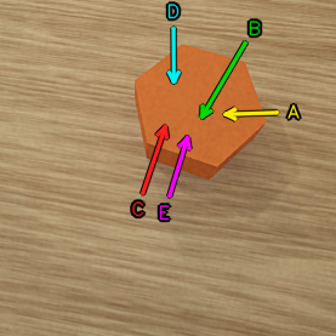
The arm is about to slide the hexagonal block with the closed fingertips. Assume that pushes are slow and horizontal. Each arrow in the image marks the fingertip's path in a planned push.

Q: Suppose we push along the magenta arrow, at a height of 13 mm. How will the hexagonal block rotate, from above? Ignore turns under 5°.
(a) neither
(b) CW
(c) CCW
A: a

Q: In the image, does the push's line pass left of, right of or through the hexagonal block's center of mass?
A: Through it

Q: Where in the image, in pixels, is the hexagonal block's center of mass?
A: (195, 110)

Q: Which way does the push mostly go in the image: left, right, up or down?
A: up

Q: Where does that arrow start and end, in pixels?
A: From (169, 196) to (187, 137)
